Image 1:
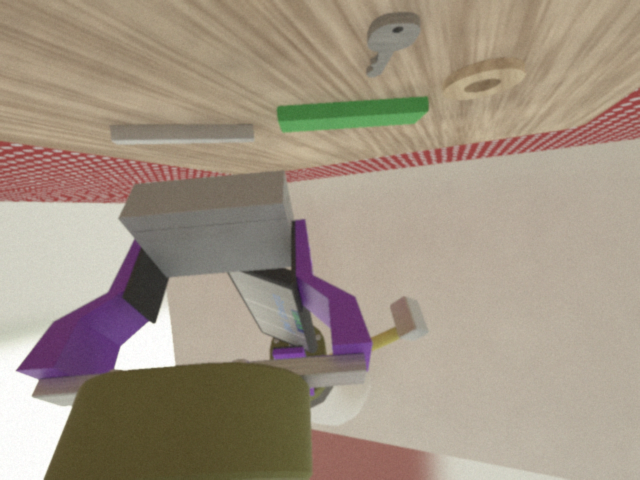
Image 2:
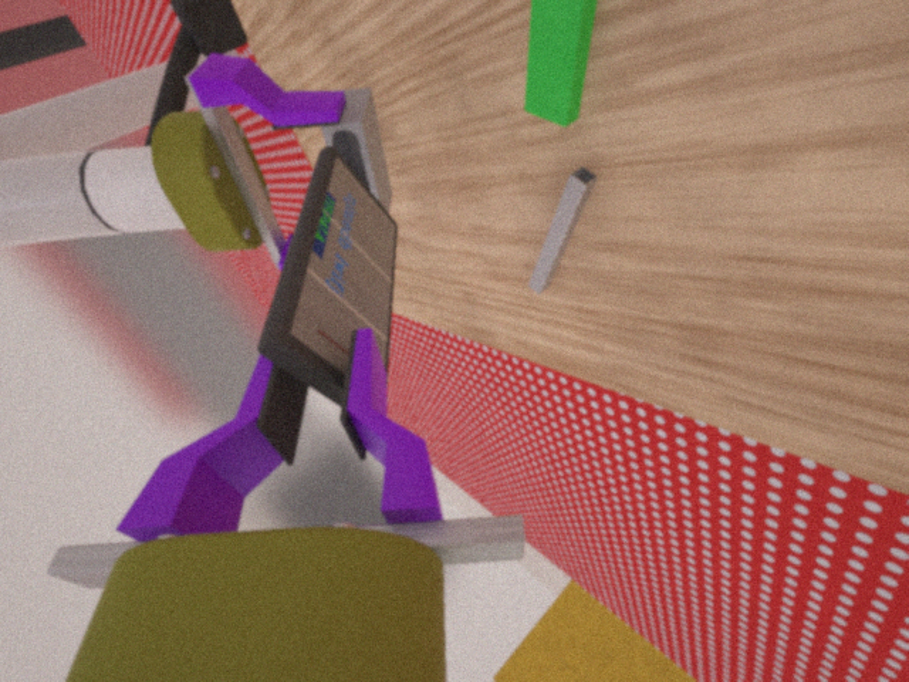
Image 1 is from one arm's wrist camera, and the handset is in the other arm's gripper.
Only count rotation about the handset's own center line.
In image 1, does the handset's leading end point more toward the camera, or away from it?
toward
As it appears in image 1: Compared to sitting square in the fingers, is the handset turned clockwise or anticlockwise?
clockwise
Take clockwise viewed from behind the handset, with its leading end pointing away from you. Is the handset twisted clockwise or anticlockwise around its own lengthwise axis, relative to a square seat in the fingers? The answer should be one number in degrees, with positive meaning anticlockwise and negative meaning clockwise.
+26
